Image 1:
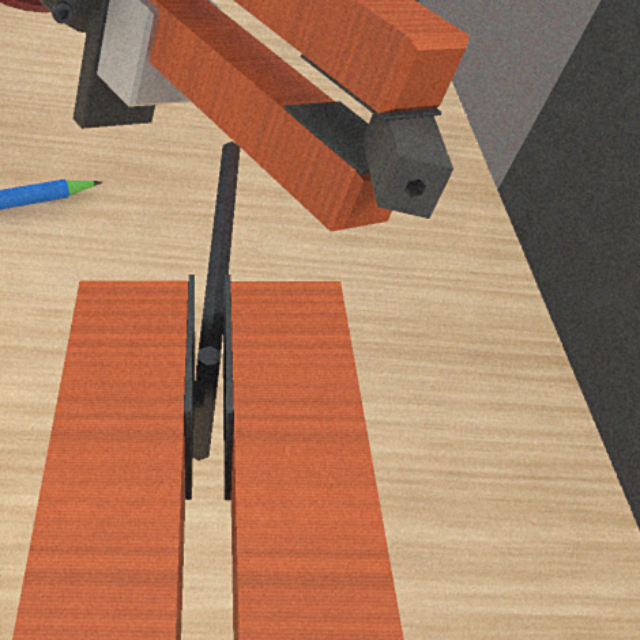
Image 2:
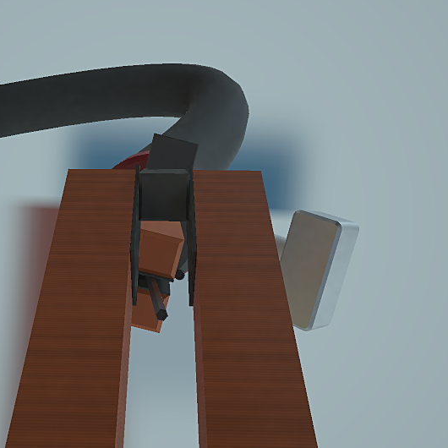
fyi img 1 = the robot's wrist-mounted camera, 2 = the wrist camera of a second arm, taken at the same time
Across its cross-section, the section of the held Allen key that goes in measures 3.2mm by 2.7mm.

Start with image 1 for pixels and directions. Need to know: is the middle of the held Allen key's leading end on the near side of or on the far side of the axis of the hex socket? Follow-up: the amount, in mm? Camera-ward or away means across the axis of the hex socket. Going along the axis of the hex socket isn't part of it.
13 mm to the near side
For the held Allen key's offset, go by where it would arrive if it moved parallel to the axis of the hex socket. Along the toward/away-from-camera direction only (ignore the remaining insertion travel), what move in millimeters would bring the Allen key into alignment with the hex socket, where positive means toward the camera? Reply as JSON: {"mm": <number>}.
{"mm": -13}
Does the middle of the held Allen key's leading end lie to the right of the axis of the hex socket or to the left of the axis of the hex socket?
Left
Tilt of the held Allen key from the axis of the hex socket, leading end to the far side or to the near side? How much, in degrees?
4 deg to the near side
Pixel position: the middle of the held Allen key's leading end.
(231, 149)
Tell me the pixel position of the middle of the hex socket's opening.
(415, 188)
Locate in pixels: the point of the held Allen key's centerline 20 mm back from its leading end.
(222, 227)
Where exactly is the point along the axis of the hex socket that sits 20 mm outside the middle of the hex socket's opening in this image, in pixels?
(436, 260)
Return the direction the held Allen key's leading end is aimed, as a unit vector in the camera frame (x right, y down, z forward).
[0.10, -0.71, 0.69]
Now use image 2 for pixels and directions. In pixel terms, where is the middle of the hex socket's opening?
(164, 188)
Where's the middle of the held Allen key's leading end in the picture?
(161, 315)
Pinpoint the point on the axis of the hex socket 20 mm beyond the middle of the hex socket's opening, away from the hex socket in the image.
(164, 183)
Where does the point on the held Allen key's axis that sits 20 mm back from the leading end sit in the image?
(155, 295)
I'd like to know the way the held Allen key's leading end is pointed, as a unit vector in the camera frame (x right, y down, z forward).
[0.06, 0.10, -0.99]
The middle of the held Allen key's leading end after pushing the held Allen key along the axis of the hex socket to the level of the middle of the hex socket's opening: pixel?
(161, 316)
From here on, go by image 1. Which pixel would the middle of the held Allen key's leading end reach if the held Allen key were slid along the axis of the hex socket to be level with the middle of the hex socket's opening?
(231, 146)
